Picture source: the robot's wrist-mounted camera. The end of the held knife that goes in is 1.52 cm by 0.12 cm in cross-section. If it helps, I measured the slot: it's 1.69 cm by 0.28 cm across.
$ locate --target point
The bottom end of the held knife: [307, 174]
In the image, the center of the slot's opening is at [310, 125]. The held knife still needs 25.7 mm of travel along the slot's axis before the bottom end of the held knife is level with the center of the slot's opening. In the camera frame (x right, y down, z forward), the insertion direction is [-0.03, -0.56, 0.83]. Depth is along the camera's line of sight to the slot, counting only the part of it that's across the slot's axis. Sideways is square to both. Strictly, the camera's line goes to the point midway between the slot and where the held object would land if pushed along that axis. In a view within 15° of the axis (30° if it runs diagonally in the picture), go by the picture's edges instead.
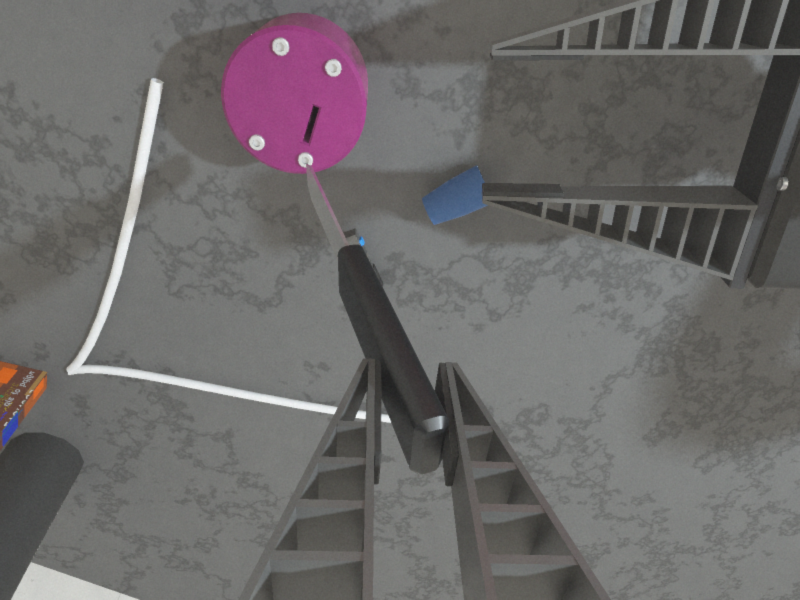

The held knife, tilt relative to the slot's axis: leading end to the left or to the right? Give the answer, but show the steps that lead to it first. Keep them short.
Leading end at [307, 174]
50 mm back along its center line: [336, 239]
If it were straight, that would be at [291, 227]
The difference has a component of 47.1 px to the right
At about 2.89 px/mm, that's 47.1 / 2.89 = 16.3 mm
Its tail end leans asin(16.3 / 50) = 19° that way, so its leading end points to the left
So: left
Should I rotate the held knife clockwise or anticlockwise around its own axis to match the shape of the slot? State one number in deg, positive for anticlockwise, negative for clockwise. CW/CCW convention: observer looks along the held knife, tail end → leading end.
-20
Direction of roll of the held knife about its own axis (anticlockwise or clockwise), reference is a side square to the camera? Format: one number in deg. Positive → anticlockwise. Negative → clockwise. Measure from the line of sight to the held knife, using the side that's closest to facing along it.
-18
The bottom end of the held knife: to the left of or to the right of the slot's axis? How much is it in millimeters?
right, 5.3 mm
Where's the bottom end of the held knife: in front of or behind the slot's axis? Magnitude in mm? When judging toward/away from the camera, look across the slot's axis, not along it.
behind, 11.9 mm
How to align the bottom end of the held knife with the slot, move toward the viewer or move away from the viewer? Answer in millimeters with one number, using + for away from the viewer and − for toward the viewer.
-11.9
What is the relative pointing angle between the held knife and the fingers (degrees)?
19°
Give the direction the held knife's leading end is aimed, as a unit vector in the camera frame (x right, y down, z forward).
[-0.33, -0.63, 0.71]
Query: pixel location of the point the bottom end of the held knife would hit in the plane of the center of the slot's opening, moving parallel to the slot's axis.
[313, 153]
